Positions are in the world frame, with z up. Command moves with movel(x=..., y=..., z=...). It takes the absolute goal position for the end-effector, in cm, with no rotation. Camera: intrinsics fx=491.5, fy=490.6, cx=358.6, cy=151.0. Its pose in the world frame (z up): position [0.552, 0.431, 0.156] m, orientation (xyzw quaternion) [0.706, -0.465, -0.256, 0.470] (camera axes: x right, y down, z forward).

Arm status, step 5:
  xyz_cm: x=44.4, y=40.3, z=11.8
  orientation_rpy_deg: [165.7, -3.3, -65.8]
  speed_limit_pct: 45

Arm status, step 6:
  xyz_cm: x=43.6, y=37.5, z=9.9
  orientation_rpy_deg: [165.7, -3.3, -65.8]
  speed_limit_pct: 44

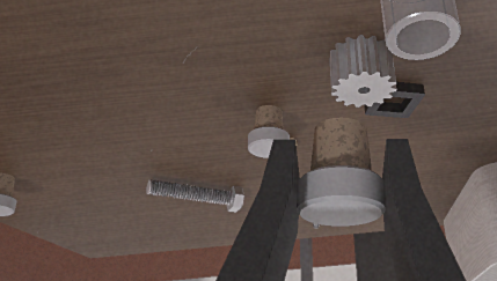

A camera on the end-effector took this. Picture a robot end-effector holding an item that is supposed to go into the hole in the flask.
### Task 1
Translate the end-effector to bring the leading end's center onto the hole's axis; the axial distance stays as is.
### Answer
movel(x=44.7, y=34.7, z=9.9)
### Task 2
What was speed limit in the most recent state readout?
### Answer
44%
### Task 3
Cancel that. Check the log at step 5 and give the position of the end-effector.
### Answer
x=44.4, y=40.3, z=11.8
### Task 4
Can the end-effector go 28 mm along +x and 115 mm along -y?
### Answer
movel(x=46.4, y=26.0, z=9.9)
